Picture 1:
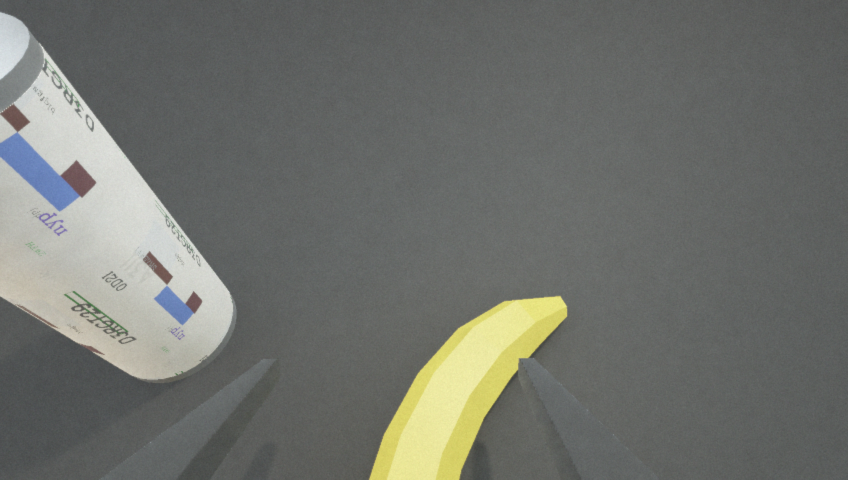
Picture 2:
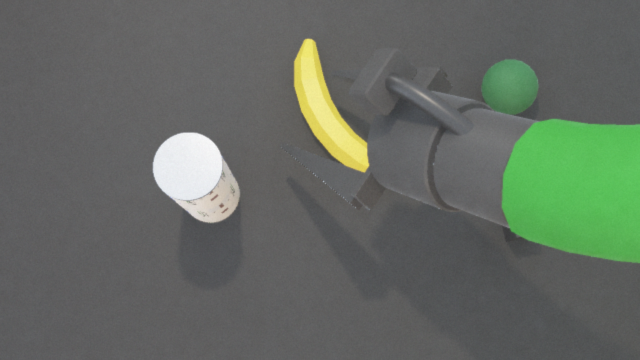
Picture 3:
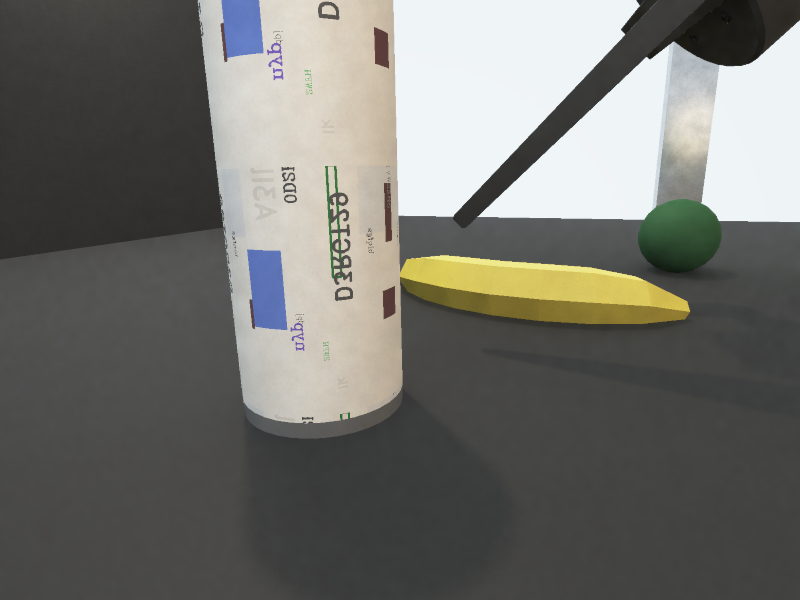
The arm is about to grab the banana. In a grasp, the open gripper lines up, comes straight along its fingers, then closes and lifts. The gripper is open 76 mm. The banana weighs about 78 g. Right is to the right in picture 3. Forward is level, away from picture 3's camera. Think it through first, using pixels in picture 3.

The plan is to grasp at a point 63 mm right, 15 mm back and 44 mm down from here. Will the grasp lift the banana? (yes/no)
Open fingertips: (609, 325) and (582, 285)
Their height above the table: 9 mm
Way in: clear.
The fingers overlap it by 22 mm from their tips.
Width at the pads: 28 mm
Once gripped, the pads press on it about 10° from head-on.
Weight: about 78 g
Center of mass: (504, 286)
The pads can hold that.
Answer: yes
